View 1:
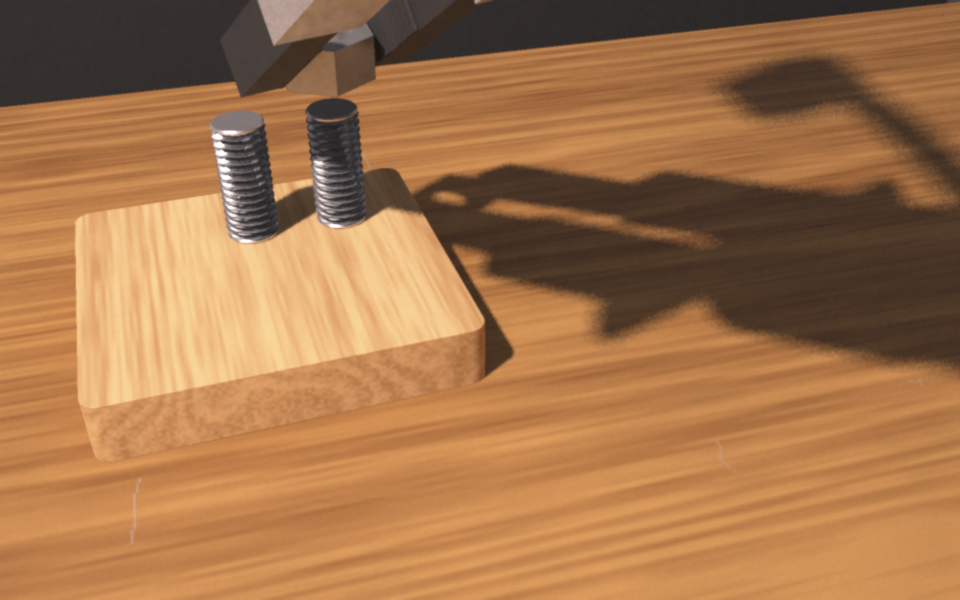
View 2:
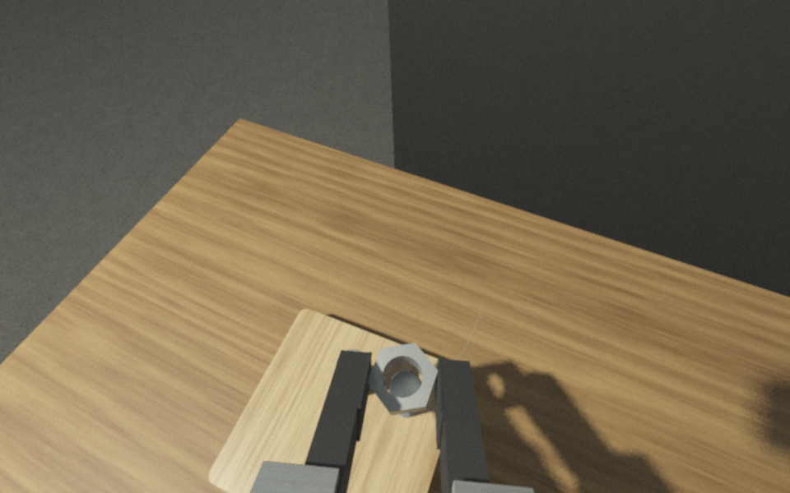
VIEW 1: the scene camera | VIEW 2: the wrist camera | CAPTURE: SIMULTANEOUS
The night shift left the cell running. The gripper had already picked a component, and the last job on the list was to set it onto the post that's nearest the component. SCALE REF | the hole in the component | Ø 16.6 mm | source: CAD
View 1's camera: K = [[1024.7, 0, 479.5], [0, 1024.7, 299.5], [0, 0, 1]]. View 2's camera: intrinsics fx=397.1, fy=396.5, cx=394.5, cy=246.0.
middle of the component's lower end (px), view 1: x=326, y=74
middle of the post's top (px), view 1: x=331, y=107
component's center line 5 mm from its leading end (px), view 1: x=325, y=58
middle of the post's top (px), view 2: x=405, y=386
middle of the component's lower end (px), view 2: x=403, y=381
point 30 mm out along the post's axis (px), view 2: x=405, y=369
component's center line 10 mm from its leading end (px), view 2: x=402, y=377
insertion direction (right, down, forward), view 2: [0.03, 0.53, 0.85]
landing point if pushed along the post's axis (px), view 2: x=404, y=387
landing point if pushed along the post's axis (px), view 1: x=330, y=108
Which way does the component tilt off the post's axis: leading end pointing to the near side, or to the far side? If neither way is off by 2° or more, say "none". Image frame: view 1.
far side
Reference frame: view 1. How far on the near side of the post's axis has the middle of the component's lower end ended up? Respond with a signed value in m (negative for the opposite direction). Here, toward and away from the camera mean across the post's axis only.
0.0006
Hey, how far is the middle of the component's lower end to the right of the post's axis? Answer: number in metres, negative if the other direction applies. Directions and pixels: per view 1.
-0.0005
